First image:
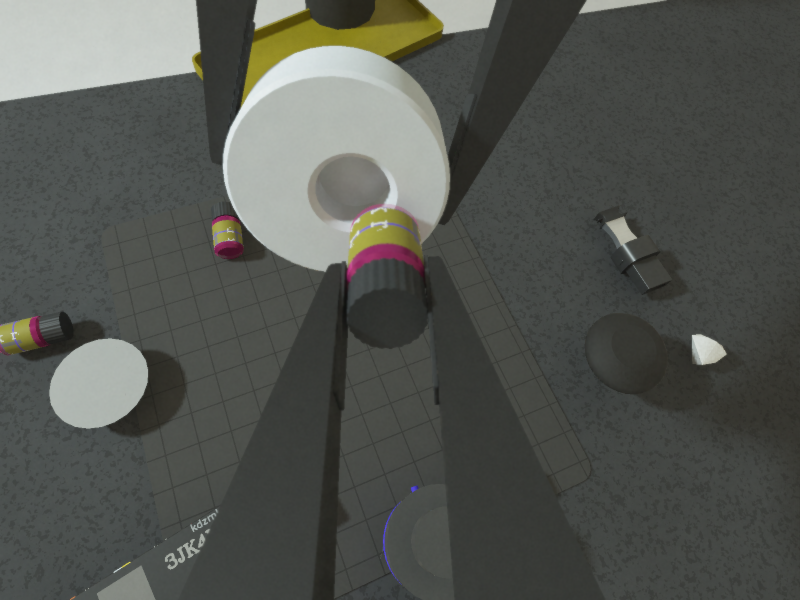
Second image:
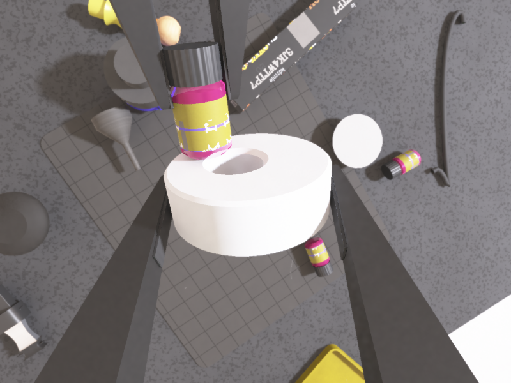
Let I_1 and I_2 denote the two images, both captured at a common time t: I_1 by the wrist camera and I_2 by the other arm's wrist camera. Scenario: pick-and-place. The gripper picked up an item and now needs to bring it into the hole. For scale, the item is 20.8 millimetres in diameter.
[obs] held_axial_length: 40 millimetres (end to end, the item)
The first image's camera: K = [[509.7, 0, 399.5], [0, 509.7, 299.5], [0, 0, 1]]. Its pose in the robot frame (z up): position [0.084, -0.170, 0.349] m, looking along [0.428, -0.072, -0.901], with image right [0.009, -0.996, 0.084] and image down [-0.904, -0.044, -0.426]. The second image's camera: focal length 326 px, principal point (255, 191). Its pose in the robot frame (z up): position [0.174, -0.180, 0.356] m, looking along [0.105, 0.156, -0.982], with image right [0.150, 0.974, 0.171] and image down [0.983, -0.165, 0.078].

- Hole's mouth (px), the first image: (352, 195)
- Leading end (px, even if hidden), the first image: (384, 231)
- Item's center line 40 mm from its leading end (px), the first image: (387, 319)
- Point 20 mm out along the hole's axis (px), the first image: (349, 234)
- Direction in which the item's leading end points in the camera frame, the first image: [-0.04, -0.64, 0.77]
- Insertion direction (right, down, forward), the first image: [-0.03, -0.66, 0.75]
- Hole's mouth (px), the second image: (235, 160)
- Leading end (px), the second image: (207, 150)
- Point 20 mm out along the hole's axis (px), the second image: (230, 109)
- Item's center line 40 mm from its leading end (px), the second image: (190, 46)
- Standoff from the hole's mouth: 1.4 mm
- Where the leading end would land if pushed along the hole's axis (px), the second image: (208, 153)
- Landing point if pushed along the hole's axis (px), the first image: (384, 228)
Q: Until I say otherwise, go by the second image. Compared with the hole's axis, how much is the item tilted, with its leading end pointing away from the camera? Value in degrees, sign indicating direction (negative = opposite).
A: +2
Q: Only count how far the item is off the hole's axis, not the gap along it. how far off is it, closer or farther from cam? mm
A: farther, 10.1 mm
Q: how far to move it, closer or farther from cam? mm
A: closer, 10.1 mm
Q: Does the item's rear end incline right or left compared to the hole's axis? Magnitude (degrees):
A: Left, 1 degree
